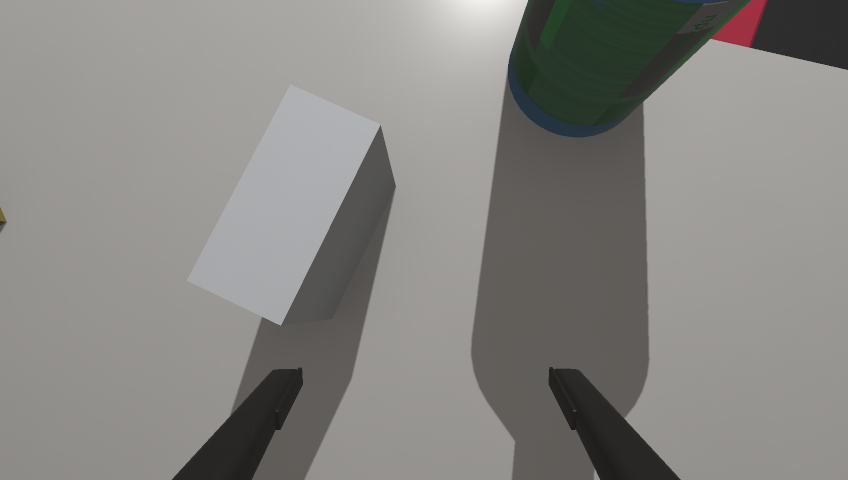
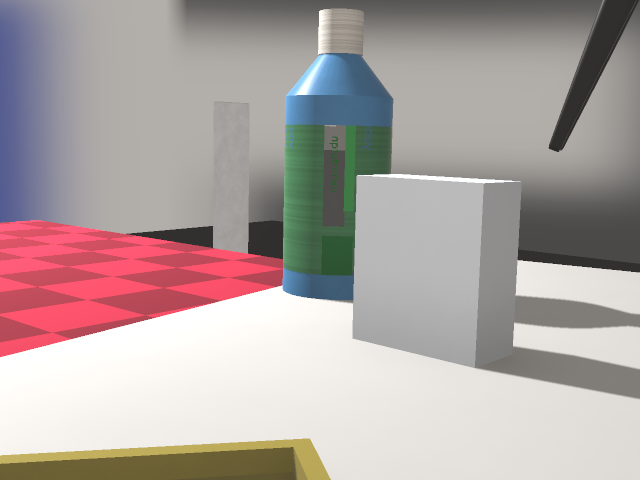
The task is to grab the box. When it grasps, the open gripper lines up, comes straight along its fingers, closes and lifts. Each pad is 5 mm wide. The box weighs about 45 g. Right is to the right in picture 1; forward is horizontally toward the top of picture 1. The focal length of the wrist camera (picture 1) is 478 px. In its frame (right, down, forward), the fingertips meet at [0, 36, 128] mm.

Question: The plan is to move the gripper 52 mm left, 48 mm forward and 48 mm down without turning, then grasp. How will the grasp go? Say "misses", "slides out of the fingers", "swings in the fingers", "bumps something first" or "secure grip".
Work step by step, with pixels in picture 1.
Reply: Open fingertips: [203, 228] and [376, 227]
Their height above the table: 47 mm
Way in: clear.
The fingers overlap it by 37 mm from their tips.
Width at the pads: 42 mm
Once gripped, the pads press on it about 15° from head-on.
Weight: about 45 g
Center of mass: [315, 222]
The pads can hold that.
Answer: secure grip
